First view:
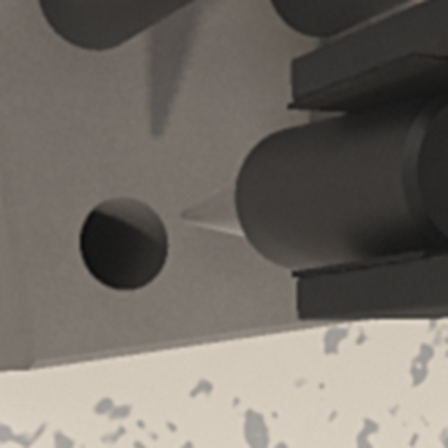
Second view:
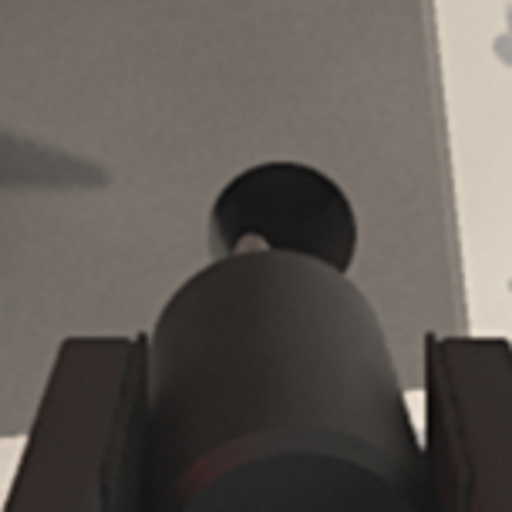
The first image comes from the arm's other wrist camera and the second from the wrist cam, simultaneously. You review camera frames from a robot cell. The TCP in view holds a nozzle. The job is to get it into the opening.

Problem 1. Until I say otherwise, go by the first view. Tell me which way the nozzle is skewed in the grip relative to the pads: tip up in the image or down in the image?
Up
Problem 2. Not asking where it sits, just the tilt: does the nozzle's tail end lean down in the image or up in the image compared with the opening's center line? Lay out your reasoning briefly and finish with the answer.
Tip at [188, 214]
50 mm back along its center line: [370, 188]
If it were straight, that would be at [368, 165]
The difference has a component of 22.8 px down in the image
At about 9.7 px/mm, that's 22.8 / 9.7 = 2.4 mm
Its tail end leans asin(2.4 / 50) = 3° that way, so its tip points up in the image
Answer: Down
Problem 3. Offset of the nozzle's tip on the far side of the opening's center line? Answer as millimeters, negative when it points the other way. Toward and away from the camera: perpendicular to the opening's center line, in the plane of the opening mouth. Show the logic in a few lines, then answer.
The first view: tip at [188, 214], opening at [124, 243]
The second view: tip at [251, 247], opening at [281, 234]
Let g be the gap along the axis, d the offset away from the first view's camera, and s the offset downward in the first view
s ≈ -1.6 mm
In the first view it looks 9.2 mm out along the axis: 0.34 g + 0.94 d + 0.01 s = 9.2
In the second view it looks 1.1 mm out along the axis: 0.23 g - 0.94 d - 0.25 s = 1.1
Solving: g = 17.4 mm, d = 3.5 mm
Answer: 3.5
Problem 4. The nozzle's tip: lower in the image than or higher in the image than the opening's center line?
Higher
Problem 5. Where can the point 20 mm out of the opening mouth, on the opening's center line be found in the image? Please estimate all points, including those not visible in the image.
[175, 230]
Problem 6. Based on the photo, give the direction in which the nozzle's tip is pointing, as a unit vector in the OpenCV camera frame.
[-0.42, -0.02, 0.91]
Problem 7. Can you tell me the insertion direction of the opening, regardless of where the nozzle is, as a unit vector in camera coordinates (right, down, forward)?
[-0.42, 0.03, 0.91]
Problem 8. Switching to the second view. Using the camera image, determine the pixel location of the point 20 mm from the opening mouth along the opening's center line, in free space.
[281, 292]
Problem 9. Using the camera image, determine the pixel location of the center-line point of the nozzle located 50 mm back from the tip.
[278, 447]
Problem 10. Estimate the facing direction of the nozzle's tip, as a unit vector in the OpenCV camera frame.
[-0.05, -0.19, 0.98]
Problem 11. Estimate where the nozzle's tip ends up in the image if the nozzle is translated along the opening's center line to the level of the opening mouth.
[254, 201]
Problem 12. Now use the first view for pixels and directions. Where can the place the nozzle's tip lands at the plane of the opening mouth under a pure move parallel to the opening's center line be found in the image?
[144, 226]
